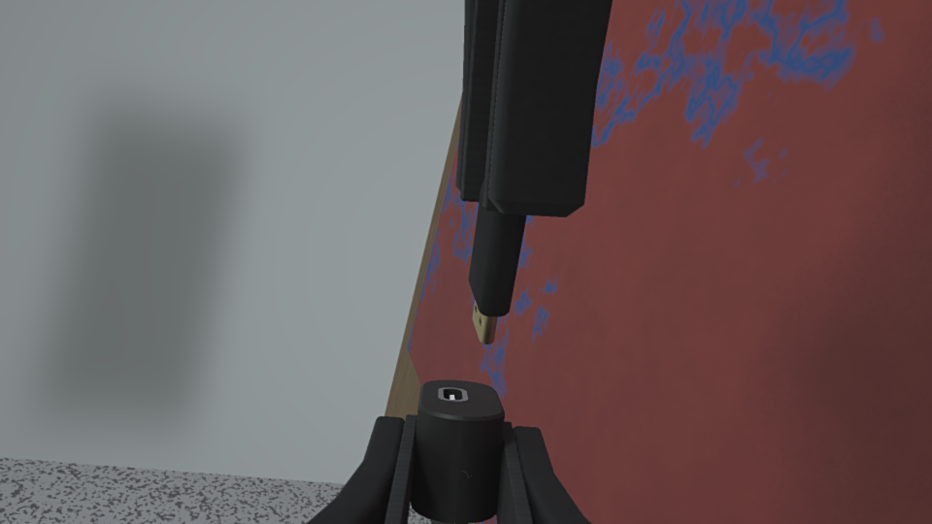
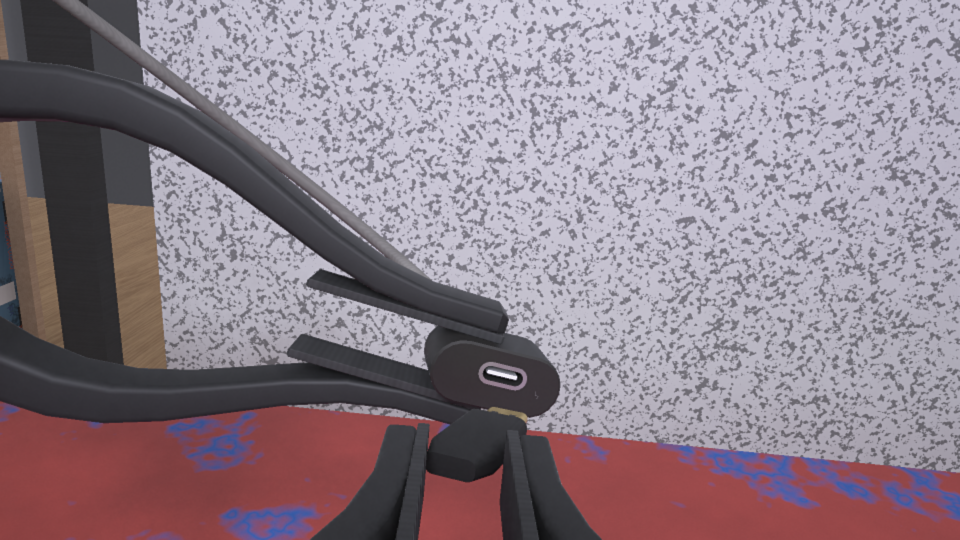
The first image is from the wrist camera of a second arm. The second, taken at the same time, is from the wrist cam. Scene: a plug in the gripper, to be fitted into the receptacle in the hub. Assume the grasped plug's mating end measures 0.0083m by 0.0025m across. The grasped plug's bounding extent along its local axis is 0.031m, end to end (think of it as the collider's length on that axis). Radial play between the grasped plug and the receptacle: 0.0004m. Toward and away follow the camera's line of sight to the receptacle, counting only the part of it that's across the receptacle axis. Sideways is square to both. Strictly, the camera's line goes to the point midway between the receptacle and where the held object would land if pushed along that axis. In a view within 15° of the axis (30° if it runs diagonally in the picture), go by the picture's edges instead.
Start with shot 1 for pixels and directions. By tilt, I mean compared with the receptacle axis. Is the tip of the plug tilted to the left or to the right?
The tip is tilted to the left.
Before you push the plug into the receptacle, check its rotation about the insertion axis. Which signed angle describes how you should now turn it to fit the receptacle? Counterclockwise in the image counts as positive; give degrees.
-12°
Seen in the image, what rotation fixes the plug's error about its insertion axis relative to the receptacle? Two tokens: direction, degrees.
clockwise 12
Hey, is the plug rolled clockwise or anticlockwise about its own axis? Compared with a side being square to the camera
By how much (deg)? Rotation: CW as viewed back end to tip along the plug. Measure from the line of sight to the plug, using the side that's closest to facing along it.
anticlockwise, 18°
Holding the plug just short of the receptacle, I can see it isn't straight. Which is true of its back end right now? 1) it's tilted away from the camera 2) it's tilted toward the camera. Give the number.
2
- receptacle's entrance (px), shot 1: x=452, y=394
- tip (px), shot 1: x=482, y=330
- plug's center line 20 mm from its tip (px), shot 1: x=498, y=228
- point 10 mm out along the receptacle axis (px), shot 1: x=457, y=336
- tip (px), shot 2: x=507, y=415
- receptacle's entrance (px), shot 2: x=502, y=376
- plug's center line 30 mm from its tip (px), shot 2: x=451, y=465
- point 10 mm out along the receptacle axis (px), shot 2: x=512, y=393
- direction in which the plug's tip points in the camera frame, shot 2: [0.34, -0.07, 0.94]
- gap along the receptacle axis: 11 mm
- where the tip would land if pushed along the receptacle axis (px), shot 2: x=497, y=394
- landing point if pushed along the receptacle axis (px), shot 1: x=477, y=396
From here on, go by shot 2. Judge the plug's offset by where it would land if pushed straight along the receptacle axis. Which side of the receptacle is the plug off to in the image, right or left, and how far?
Left, 3 mm
